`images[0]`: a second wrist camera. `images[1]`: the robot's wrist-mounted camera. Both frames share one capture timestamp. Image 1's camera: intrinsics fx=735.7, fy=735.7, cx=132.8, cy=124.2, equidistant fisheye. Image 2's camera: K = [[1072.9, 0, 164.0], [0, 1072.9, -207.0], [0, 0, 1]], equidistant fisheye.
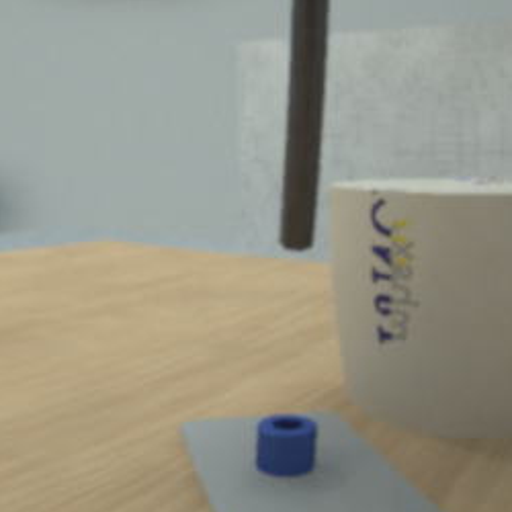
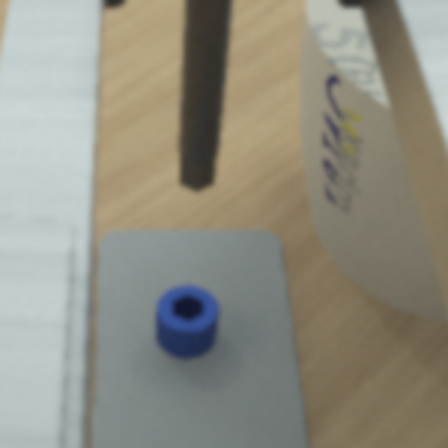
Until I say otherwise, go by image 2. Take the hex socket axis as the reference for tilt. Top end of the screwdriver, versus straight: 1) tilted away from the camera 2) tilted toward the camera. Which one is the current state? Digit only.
2
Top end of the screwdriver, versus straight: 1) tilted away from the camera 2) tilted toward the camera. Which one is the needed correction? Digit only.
1
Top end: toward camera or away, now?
toward
